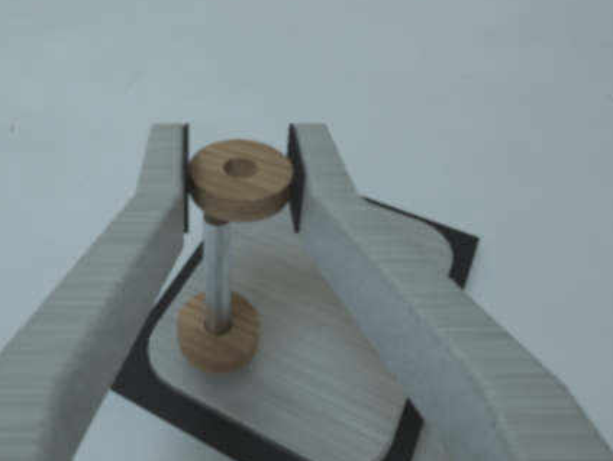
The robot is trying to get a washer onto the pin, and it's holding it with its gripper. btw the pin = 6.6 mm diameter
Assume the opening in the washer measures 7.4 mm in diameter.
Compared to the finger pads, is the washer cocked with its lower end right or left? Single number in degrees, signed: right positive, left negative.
0

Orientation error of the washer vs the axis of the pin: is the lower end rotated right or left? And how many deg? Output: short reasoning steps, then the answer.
Lower end at [239, 190]
10 mm back along its center line: [241, 151]
If it were straight, that would be at [240, 155]
The difference has a component of 1.0 px right
At about 4.85 px/mm, that's 1.0 / 4.85 = 0.2 mm
Its top leans asin(0.2 / 10) = 1° that way, so its lower end points left
=> Left, 1°

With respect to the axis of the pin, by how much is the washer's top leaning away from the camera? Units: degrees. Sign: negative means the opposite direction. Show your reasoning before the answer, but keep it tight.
If it were straight, the washer would be seen about 45° from end-on
It's seen about 52° from end-on
Its top leans 52 - 45 = 7° farther from the camera, so its lower end points closer to the camera
=> 7
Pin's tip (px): [217, 215]
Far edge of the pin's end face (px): [217, 204]
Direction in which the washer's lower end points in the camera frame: [0.00, 0.86, 0.52]
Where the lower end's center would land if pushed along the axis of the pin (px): [238, 215]
